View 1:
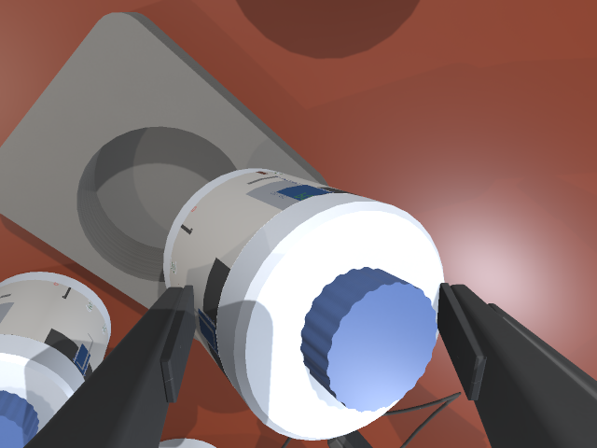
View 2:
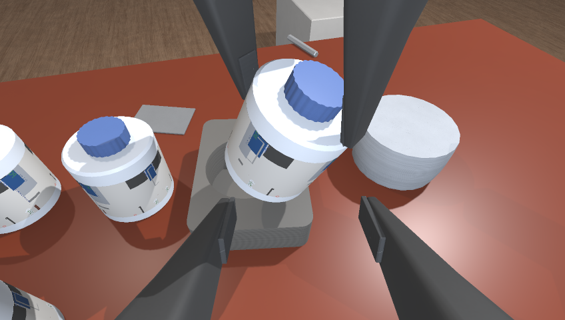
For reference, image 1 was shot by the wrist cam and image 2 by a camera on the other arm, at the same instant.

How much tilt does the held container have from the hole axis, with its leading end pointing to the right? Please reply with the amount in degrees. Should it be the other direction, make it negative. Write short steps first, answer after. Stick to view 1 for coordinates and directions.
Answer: Leading end at (249, 254)
50 mm back along its center line: (318, 302)
If it were straight, that would be at (260, 334)
The difference has a component of 56.5 px to the right
At about 3.44 px/mm, that's 56.5 / 3.44 = 16.4 mm
Its back end leans asin(16.4 / 50) = 19° that way, so its leading end points to the left
Answer: -19
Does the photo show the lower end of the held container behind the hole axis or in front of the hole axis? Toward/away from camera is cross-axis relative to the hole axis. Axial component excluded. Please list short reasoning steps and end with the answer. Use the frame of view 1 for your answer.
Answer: View 1: leading end at (249, 254), hole at (164, 209)
View 2: leading end at (268, 161), hole at (246, 165)
Let g be the gap along the axis, d the offset away from view 1's camera, and s the offset to the right in view 1
s ≈ 34.2 mm
In view 1 it looks 9.1 mm out along the axis: 0.38 g + 0.9 d - 0.19 s = 9.1
In view 2 it looks 0.7 mm out along the axis: 0.65 g - 0.4 d - 0.64 s = 0.7
Solving: g = 36.0 mm, d = 2.1 mm
Answer: Behind
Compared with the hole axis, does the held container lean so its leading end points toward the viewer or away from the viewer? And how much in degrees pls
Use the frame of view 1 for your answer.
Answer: Away, 11°
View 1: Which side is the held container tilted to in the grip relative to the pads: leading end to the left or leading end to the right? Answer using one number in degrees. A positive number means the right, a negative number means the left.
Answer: -28
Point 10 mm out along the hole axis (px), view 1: (162, 218)
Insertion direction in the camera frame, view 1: [-0.14, -0.39, 0.91]
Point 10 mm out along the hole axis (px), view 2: (245, 157)
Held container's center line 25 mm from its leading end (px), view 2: (281, 142)
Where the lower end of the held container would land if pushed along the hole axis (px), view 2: (268, 190)
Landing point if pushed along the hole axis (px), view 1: (244, 217)
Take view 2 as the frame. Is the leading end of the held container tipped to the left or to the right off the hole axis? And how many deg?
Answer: Left, 19°
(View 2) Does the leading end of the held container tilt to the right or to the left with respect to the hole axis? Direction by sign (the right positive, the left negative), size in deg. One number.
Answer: -19
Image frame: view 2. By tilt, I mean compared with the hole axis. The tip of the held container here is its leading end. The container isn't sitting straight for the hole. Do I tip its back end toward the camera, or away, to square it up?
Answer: Away
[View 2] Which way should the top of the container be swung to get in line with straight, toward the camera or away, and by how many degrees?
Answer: Away from the camera, 10°
